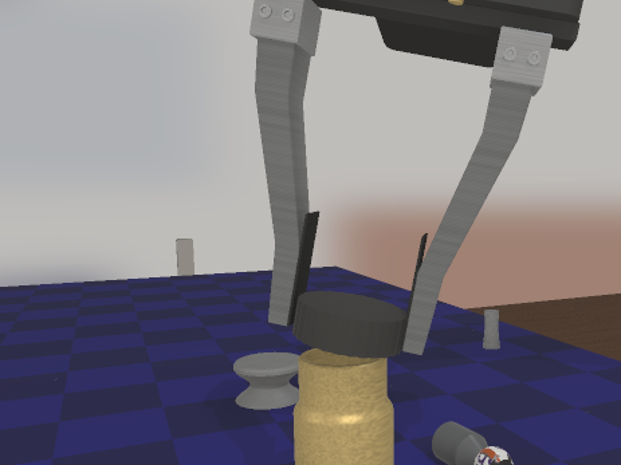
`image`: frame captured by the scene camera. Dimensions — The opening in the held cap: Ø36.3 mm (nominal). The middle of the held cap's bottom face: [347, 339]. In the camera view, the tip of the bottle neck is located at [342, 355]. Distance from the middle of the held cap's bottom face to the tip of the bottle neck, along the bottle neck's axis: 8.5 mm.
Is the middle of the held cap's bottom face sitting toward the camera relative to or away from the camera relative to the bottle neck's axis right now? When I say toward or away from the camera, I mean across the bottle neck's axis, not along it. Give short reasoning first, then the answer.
Lower end at [347, 339], bottle neck at [342, 355]
Gap along the axis ≈ 8.5 mm
Pushed straight on, it lands at [348, 361]
Its miss has a component of 6.7 px toward the camera
Scale that way ≈ 0.68 px/mm
Offset = 6.7 / 0.68 = 9.9 mm
Final answer: toward
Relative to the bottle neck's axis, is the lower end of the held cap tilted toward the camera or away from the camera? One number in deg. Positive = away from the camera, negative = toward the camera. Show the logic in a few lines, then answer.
If it were straight, the held cap would be seen about 76° from end-on
It's seen about 74° from end-on
Its tail end leans 76 - 74 = 2° toward the camera, so its lower end points away from the camera
Final answer: 2
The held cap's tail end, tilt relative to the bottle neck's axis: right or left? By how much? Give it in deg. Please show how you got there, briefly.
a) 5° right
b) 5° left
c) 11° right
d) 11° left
Lower end at [347, 339]
10 mm back along its center line: [352, 314]
If it were straight, that would be at [347, 313]
The difference has a component of 5.1 px right
At about 2.67 px/mm, that's 5.1 / 2.67 = 1.9 mm
Its tail end leans asin(1.9 / 10) = 11° that way, so its lower end points left
Final answer: c
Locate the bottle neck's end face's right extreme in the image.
[384, 353]
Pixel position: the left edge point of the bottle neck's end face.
[300, 356]
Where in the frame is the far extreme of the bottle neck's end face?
[342, 344]
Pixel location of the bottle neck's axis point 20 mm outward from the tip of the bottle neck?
[341, 305]
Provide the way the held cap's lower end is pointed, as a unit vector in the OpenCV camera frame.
[-0.19, 0.97, 0.15]
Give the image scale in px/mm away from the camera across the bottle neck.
0.7
